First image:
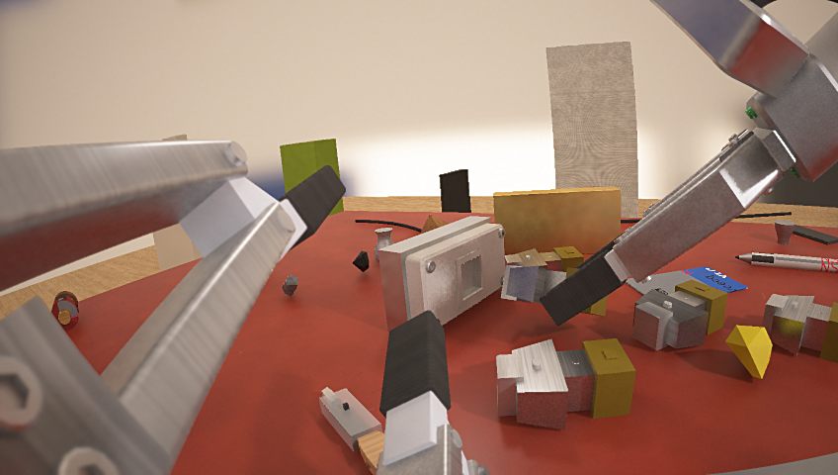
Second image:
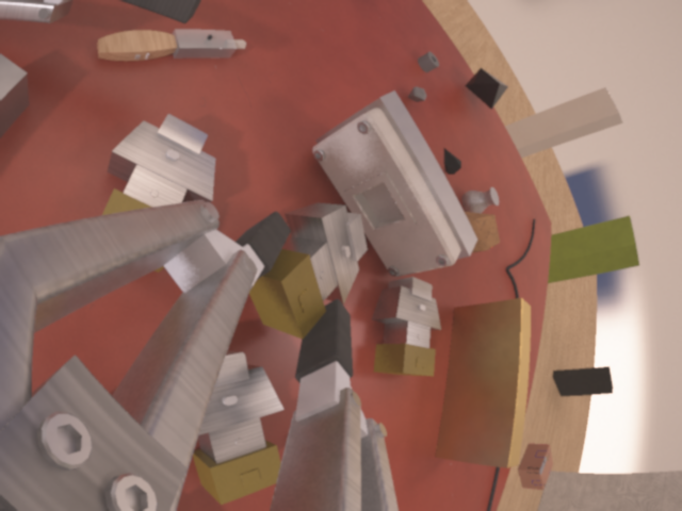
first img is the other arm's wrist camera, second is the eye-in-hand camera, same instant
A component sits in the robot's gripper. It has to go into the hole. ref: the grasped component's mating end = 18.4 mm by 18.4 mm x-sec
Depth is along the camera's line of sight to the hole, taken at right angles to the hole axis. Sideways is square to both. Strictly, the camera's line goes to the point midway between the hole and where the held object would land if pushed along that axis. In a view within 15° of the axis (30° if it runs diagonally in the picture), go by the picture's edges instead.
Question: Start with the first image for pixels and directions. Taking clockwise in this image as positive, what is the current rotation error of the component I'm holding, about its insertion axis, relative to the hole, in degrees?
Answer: +25.7°

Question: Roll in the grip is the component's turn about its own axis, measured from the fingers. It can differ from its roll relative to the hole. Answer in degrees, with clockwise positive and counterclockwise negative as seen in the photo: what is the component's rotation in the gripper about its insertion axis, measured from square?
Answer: +25.7°

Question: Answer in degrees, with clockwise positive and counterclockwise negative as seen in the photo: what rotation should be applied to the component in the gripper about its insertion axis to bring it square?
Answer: -25.7°

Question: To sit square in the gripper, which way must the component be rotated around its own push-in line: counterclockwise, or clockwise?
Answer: It must be rotated counterclockwise, by 25.7 degrees.

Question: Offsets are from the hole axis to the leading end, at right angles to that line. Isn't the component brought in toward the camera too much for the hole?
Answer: Yes

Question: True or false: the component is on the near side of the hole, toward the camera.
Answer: True

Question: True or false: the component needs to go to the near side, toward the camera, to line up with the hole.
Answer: False
